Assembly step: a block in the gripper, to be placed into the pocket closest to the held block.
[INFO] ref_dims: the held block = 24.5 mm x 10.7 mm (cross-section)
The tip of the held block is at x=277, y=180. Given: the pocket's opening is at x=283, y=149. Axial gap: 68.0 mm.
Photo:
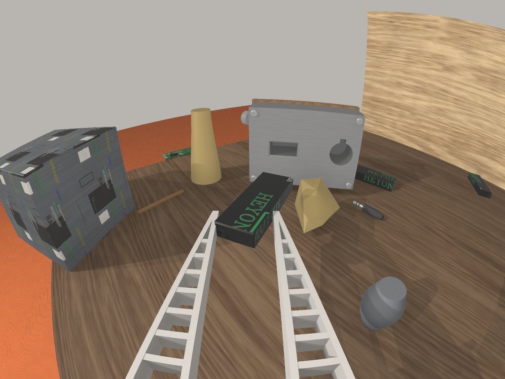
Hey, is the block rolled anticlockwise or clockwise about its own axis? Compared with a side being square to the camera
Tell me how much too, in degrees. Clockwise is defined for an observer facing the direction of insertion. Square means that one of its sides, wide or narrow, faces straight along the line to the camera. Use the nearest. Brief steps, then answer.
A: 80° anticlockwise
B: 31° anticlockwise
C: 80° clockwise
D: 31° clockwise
Across its tip, its midline runs from x=264, y=177 to x=292, y=183
Square to the camera, that would run from x=266, y=171 to x=289, y=190
So it's rolled about 31° anticlockwise
Final answer: B
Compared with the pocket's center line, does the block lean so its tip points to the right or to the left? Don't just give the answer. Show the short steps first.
Tip at x=277, y=180
50 mm back along its center line: x=250, y=214
If it were straight, that would be at x=271, y=219
The difference has a component of 22.1 px to the left
At about 1.65 px/mm, that's 22.1 / 1.65 = 13.4 mm
Its tail end leans asin(13.4 / 50) = 16° that way, so its tip points to the right
Final answer: Right
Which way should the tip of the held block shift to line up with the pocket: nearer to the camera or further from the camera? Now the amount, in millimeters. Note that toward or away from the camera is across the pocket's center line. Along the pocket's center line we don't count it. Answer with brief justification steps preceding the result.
Tip at x=277, y=180, pocket at x=283, y=149
Gap along the axis ≈ 68.0 mm
Pushed straight in, it lands at x=282, y=150
Its miss has a component of 0.6 px further from the camera
Scale that way ≈ 0.91 px/mm
Offset = 0.6 / 0.91 = 0.7 mm
Final answer: Nearer, 0.7 mm
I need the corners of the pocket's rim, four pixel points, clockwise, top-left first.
x=270, y=142, x=297, y=144, x=296, y=157, x=269, y=155
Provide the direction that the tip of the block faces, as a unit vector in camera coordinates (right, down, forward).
[0.42, -0.45, 0.79]
